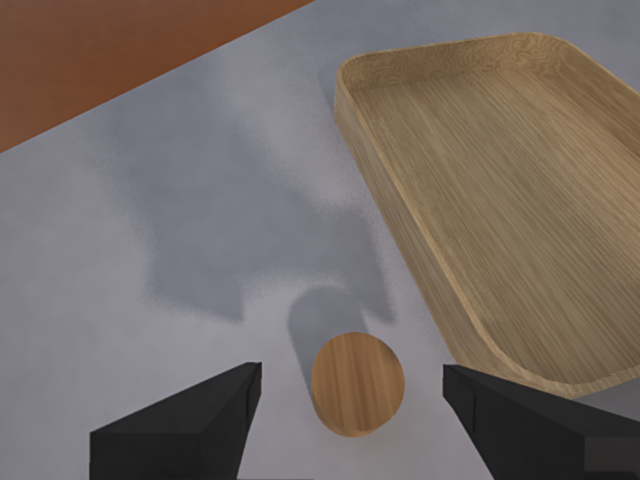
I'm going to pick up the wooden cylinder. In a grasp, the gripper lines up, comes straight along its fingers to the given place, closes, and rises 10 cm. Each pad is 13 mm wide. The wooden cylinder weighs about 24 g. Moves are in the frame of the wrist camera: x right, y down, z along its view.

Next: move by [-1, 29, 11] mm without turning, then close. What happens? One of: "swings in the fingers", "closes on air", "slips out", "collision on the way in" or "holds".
holds
